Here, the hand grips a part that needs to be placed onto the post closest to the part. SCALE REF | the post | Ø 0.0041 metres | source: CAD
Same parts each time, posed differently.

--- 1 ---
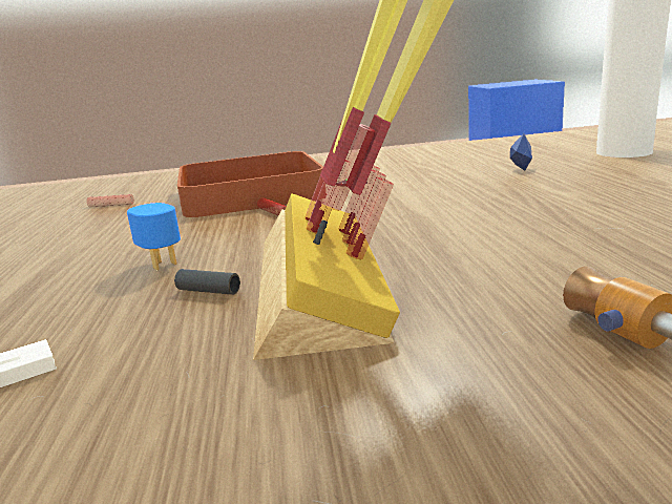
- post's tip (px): [324, 221]
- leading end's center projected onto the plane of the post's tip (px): [325, 223]

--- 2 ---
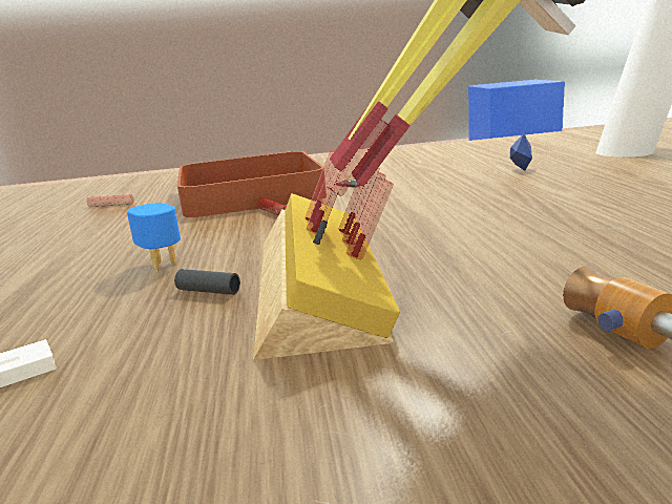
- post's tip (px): [324, 221]
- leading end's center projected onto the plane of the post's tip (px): [323, 219]

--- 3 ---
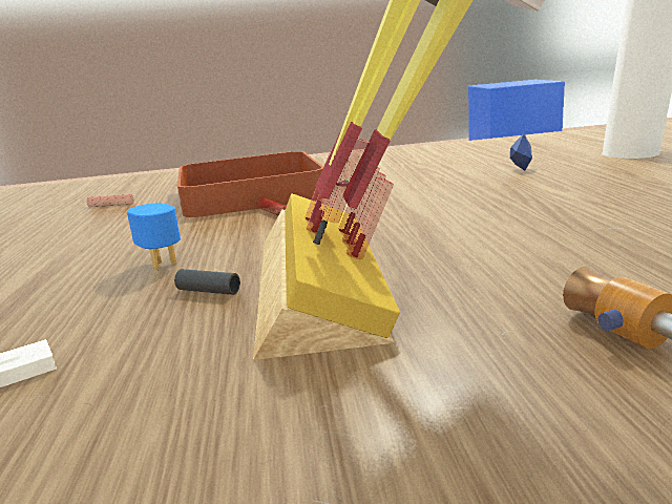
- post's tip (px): [324, 221]
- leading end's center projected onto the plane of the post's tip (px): [327, 224]

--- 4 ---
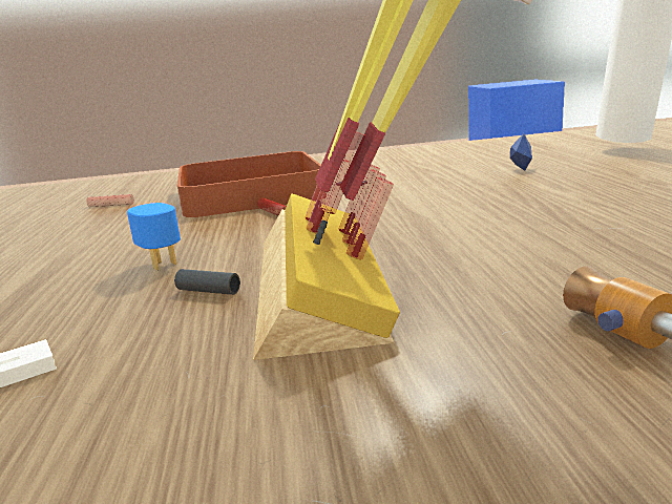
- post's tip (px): [324, 221]
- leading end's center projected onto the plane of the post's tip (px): [323, 218]

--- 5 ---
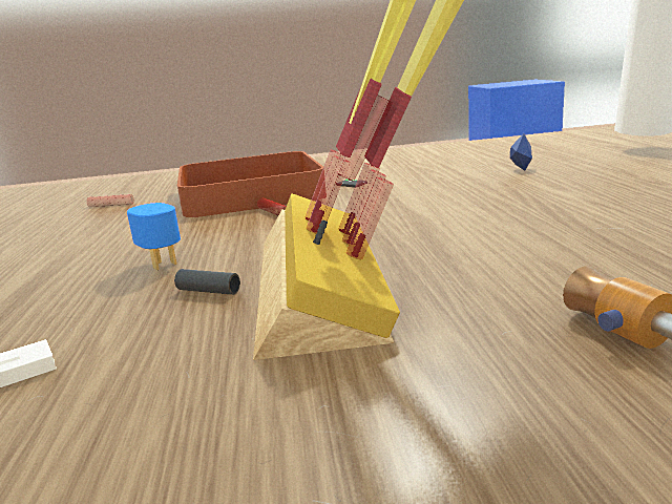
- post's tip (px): [324, 221]
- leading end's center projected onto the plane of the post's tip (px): [327, 221]

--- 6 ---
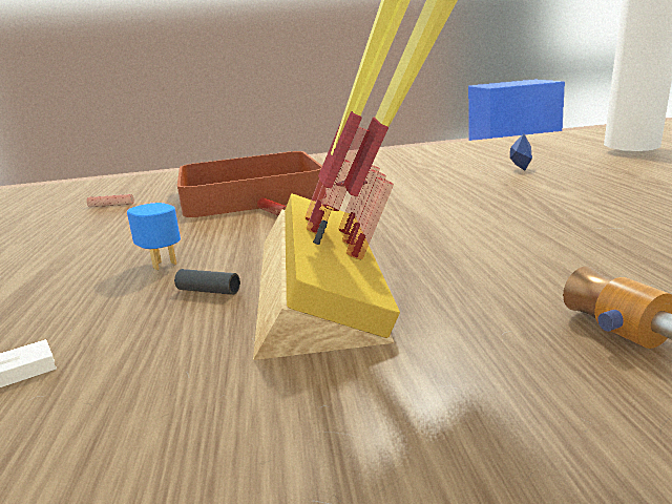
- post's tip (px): [324, 221]
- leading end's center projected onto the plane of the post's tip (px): [324, 221]

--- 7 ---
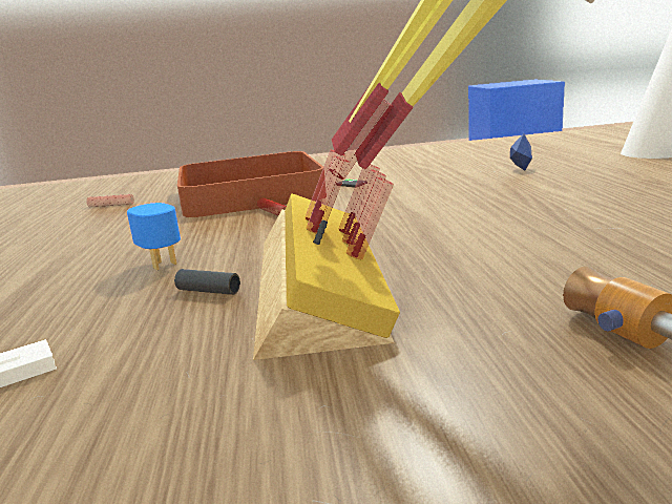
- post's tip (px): [324, 221]
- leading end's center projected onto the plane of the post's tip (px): [319, 219]
